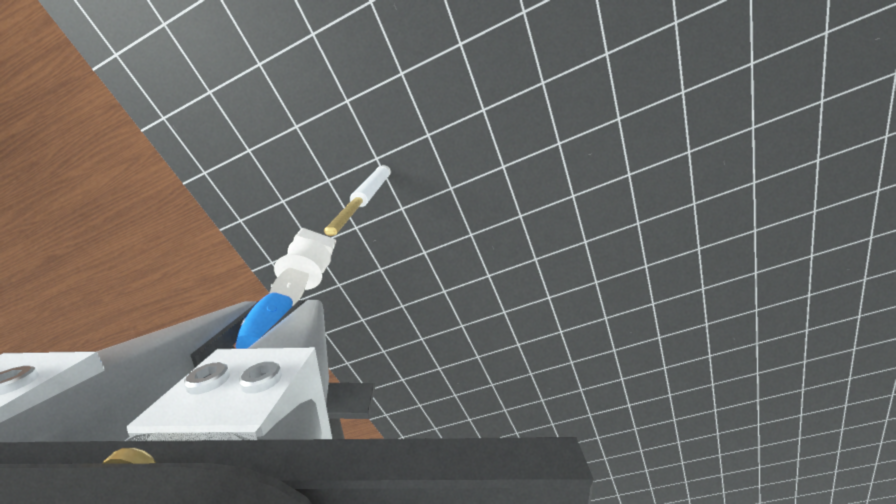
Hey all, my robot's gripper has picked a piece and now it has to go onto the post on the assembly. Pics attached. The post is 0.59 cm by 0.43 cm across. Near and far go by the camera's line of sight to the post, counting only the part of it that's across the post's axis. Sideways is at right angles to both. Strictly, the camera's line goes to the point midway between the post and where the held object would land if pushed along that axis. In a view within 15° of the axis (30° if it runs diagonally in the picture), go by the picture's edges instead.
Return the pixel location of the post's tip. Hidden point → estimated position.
(329, 232)

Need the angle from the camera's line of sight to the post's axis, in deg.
31

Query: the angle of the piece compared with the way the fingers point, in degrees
11

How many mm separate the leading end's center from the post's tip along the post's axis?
18.9 mm

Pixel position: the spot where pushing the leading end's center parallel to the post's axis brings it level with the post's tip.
(331, 228)

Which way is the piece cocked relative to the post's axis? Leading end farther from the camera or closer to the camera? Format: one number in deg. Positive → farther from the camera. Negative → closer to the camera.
5

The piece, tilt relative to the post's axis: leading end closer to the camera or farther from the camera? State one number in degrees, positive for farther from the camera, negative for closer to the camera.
5

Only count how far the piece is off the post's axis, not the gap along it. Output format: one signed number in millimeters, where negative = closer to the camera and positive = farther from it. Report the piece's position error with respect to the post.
-2.0

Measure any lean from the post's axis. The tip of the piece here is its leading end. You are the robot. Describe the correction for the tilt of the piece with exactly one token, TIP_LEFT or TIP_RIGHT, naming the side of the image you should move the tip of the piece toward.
TIP_RIGHT

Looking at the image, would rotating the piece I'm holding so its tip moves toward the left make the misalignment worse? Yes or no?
Yes

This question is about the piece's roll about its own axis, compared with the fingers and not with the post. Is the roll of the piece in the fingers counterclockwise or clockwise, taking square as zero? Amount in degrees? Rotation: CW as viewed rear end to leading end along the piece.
27° clockwise

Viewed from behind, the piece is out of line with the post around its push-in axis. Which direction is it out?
Clockwise

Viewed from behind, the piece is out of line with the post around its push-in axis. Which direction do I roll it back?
Counterclockwise
